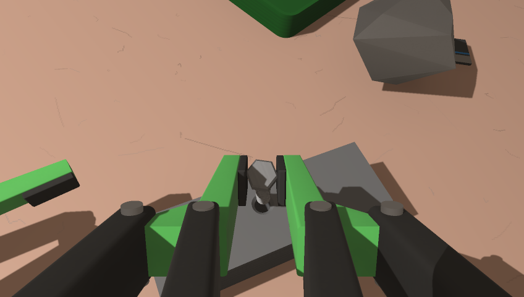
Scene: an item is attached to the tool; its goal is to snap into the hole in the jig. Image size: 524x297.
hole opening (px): [262, 203]
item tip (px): [263, 197]
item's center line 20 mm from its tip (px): [262, 187]
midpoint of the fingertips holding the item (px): [262, 170]
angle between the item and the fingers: 32.8°
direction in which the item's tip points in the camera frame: [0.02, 0.31, 0.95]
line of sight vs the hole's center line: 24.2°
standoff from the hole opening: 2.9 mm
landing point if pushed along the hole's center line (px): [262, 200]

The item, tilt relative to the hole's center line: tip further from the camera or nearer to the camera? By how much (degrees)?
14.6° further

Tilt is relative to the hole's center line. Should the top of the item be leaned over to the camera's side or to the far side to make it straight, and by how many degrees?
To the far side, 14.6 degrees.

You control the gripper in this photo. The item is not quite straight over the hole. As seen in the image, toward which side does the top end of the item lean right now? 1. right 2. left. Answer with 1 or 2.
2

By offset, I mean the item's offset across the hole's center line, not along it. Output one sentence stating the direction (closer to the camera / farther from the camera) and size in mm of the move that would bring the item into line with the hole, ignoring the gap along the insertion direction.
Move it 1.4 mm closer to the camera.
